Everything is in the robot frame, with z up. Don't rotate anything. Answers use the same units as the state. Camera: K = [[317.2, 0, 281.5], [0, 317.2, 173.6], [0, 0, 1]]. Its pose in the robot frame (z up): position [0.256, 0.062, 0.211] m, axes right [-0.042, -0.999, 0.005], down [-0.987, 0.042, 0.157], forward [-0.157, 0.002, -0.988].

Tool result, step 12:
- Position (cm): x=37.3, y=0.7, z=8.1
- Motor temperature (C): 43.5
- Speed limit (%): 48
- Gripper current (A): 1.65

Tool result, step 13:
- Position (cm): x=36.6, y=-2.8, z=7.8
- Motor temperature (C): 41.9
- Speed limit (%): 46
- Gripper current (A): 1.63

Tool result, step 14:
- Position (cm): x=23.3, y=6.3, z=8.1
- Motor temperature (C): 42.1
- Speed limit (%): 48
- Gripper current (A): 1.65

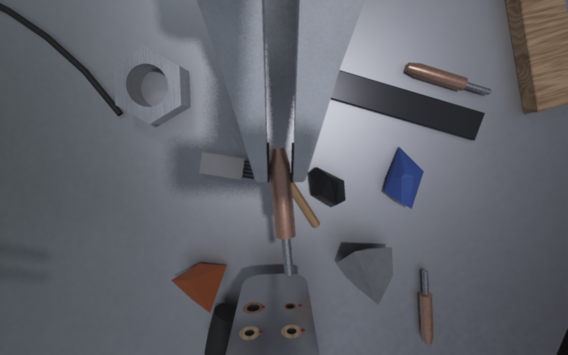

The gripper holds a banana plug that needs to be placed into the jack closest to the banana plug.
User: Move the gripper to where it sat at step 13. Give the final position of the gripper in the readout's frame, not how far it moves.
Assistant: x=36.6, y=-2.8, z=7.8

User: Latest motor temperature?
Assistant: 42.1 C

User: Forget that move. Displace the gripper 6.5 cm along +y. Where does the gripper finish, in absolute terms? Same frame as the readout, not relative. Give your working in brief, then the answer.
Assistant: Now at x=23.3, y=6.3, z=8.1
Move by x=0.0, y=6.5, z=0.0
x: 23.3 + 0.0 = 23.3
y: 6.3 + 6.5 = 12.8
z: 8.1 + 0.0 = 8.1
Answer: x=23.3, y=12.8, z=8.1
